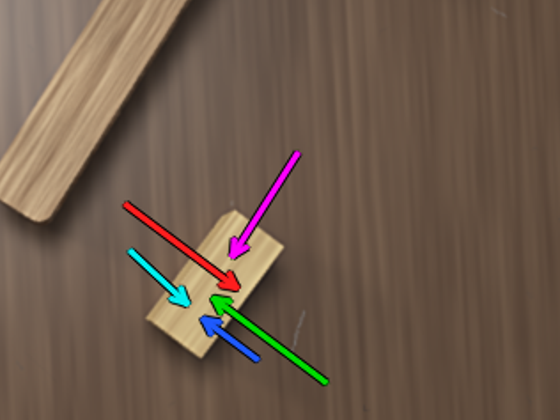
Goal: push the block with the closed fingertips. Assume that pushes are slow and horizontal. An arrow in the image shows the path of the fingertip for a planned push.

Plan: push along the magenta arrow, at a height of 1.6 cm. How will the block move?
It slides along with almost no turn.
